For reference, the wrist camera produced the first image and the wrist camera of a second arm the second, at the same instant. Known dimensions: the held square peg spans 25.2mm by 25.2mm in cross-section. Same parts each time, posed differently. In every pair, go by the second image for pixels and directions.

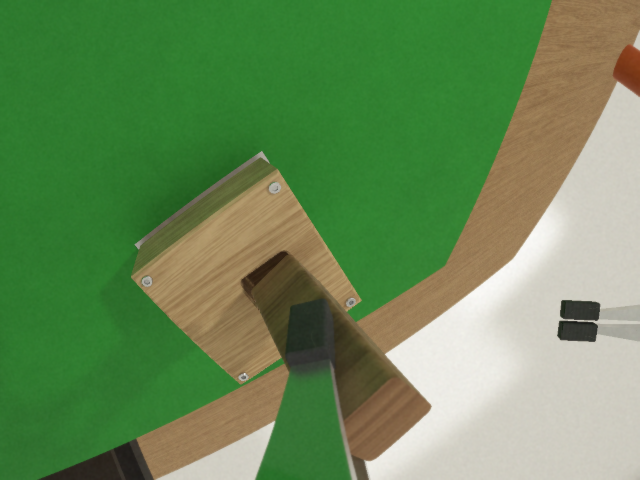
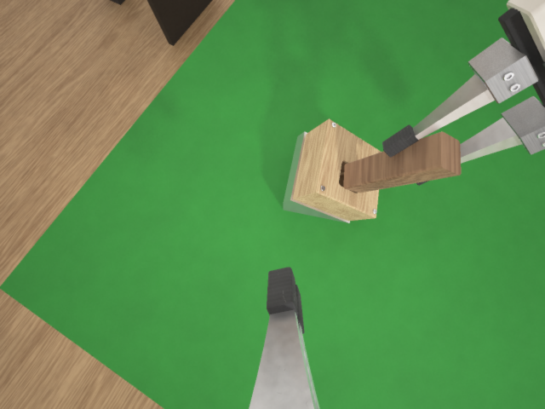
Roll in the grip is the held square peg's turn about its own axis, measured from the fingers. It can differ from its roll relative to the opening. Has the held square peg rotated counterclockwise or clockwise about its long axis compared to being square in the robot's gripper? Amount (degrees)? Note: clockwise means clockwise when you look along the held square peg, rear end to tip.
counterclockwise, 22°
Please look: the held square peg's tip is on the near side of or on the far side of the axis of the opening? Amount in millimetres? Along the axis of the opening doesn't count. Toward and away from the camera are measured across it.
near side, 2.9 mm
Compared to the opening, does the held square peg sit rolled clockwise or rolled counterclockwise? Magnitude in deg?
counterclockwise, 9°
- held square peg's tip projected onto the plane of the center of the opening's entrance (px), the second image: (349, 179)

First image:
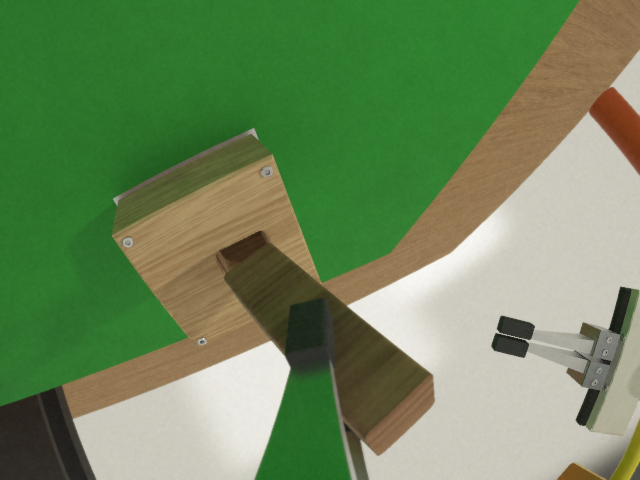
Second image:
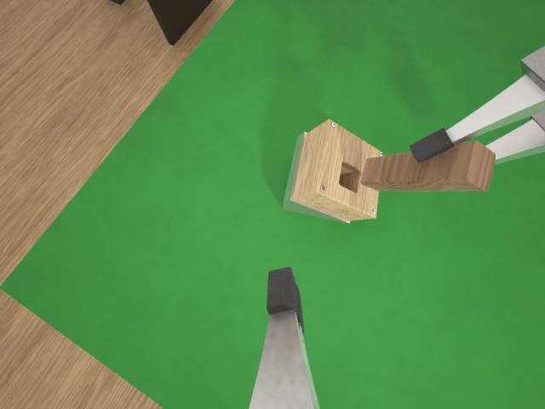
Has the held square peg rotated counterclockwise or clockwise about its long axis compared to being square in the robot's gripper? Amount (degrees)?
counterclockwise, 9°
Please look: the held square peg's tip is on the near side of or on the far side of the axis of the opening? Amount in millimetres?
far side, 4.8 mm
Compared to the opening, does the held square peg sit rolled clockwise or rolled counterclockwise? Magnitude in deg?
counterclockwise, 3°
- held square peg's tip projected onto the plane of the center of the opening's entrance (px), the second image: (354, 180)

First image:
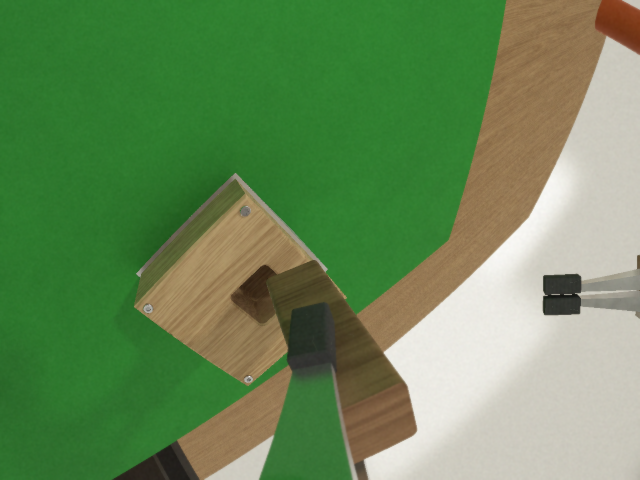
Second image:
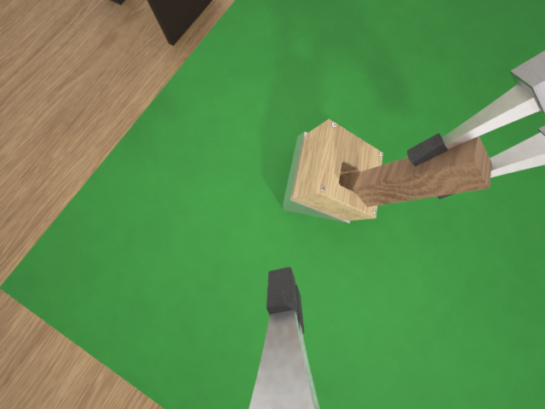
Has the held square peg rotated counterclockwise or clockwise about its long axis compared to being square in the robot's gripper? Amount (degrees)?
0°
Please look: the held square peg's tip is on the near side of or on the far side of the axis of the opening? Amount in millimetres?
near side, 9.0 mm
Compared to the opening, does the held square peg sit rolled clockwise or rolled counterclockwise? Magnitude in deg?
clockwise, 22°
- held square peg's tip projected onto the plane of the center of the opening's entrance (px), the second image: (348, 192)

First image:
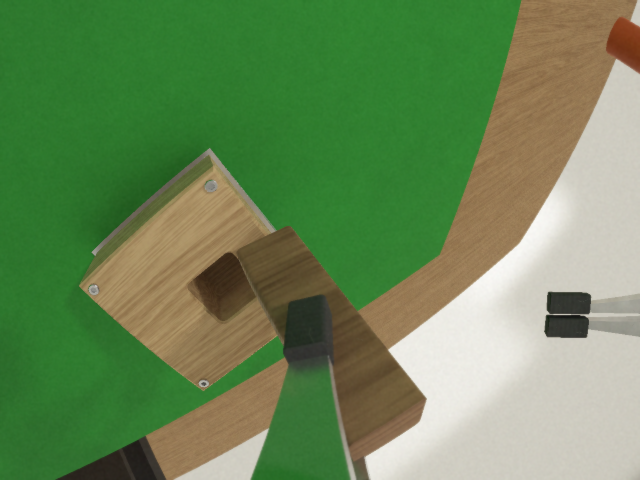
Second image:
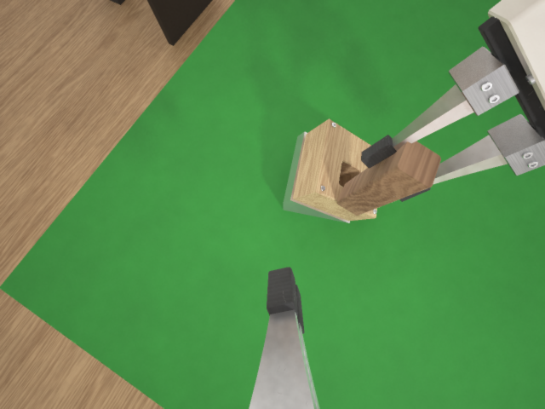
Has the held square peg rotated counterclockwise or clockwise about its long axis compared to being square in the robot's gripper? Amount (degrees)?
counterclockwise, 1°
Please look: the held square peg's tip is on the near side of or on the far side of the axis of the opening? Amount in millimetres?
near side, 11.9 mm
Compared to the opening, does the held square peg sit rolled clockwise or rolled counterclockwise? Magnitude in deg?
clockwise, 17°
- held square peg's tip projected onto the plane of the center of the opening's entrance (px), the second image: (347, 200)

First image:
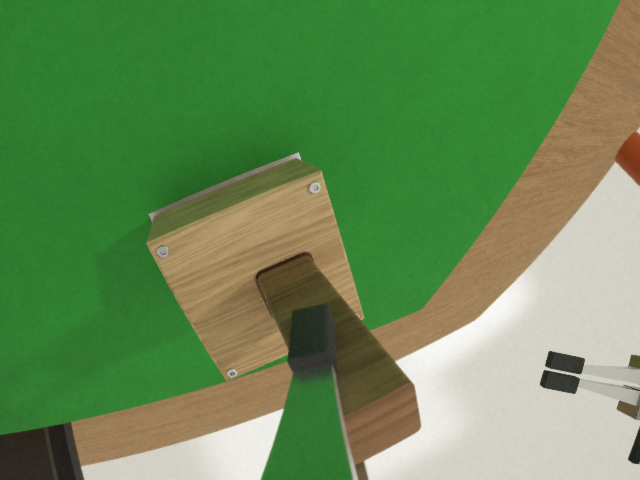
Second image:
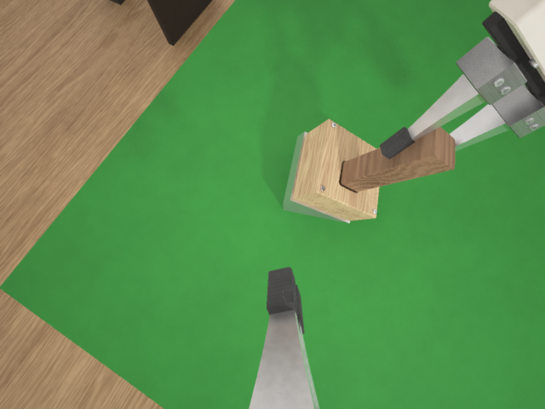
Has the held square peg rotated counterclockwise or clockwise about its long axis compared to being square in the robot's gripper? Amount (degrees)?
0°
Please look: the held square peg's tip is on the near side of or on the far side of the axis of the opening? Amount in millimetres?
0.0 mm
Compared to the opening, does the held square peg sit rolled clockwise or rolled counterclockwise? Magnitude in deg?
0°
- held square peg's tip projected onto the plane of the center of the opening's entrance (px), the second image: (350, 177)
